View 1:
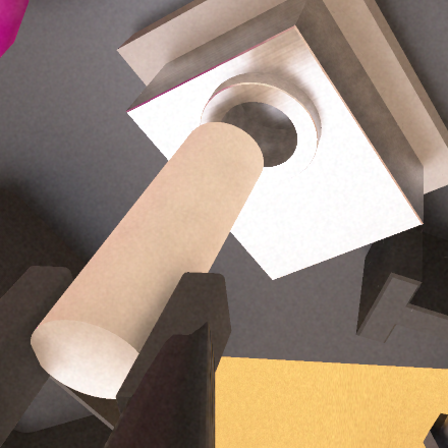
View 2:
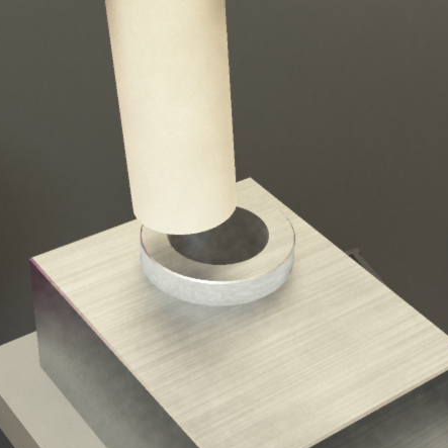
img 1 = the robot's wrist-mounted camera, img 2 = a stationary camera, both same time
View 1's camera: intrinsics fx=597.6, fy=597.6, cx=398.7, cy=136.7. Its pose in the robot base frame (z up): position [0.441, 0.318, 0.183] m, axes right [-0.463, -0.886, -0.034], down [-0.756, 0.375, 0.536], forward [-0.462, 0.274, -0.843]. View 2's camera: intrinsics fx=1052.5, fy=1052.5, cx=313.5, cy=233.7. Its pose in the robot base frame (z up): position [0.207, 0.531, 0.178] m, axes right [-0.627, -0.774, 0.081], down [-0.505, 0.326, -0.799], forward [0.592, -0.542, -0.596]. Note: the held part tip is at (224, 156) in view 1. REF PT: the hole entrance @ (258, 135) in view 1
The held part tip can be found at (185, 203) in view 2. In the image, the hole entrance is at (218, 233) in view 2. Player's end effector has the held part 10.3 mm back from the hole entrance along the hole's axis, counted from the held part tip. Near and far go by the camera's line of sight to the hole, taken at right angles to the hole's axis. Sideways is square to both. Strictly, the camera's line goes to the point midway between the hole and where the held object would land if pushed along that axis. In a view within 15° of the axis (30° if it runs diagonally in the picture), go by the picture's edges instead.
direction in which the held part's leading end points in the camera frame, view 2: [0.00, 0.79, 0.61]
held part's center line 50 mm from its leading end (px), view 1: (147, 274)
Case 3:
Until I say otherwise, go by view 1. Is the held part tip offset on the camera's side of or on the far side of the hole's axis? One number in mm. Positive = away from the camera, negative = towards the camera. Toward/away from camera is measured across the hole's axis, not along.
4.8
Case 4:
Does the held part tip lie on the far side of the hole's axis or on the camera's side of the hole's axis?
far side
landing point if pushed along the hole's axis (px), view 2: (184, 237)
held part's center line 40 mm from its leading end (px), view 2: (170, 50)
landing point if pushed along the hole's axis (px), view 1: (233, 138)
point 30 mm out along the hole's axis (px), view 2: (221, 127)
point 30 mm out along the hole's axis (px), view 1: (233, 193)
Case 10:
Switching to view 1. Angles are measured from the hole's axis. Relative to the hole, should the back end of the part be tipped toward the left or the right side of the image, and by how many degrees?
Toward the right side, 4 degrees
